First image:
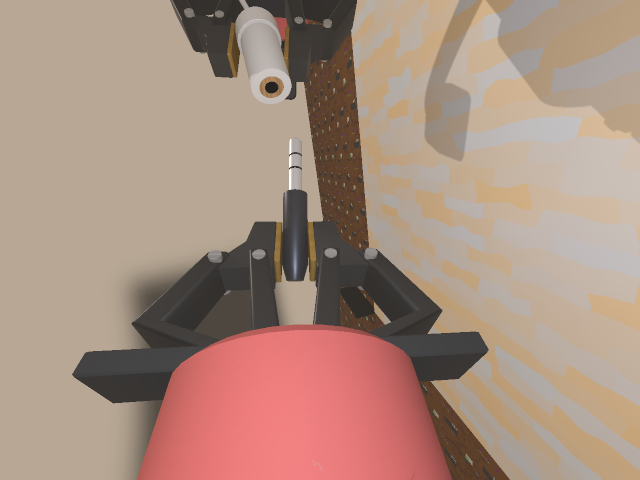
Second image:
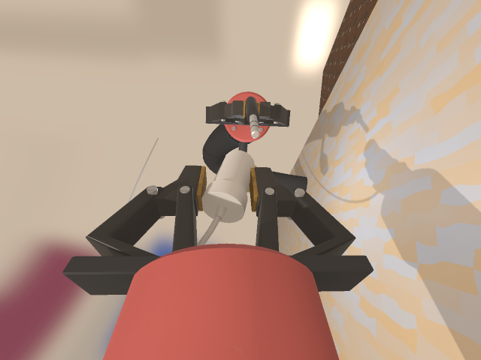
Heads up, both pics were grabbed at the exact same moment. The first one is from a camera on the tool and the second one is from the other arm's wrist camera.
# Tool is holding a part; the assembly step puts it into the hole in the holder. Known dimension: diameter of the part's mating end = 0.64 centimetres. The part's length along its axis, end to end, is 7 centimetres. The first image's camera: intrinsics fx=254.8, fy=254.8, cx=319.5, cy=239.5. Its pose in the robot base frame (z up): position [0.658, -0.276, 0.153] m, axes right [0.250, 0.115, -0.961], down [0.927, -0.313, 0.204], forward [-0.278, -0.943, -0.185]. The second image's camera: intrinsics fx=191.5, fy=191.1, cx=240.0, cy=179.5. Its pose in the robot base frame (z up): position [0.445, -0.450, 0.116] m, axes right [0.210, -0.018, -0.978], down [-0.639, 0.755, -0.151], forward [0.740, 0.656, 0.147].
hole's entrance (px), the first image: (271, 87)
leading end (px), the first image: (295, 140)
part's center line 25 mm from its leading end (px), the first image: (295, 185)
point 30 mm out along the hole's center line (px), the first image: (284, 136)
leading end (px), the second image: (255, 135)
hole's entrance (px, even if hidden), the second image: (239, 163)
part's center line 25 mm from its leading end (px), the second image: (253, 120)
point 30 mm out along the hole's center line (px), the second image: (247, 141)
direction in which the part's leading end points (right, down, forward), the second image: [0.02, 0.68, -0.73]
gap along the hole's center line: 27.5 mm
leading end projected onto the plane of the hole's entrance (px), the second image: (248, 155)
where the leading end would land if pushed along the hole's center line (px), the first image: (283, 98)
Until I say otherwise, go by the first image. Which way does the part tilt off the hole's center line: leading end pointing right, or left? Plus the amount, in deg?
13.4 degrees right
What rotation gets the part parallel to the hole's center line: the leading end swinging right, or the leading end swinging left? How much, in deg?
13.4 degrees left
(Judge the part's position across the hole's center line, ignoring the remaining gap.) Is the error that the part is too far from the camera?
Yes
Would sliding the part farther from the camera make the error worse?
Yes
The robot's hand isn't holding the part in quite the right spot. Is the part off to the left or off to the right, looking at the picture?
It's off to the right.
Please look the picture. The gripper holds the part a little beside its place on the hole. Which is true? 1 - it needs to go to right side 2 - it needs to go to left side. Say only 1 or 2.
2
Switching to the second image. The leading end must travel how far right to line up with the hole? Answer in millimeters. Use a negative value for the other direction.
-4.1
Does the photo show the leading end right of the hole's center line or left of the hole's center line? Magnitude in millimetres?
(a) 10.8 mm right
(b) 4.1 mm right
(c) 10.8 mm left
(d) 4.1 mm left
b
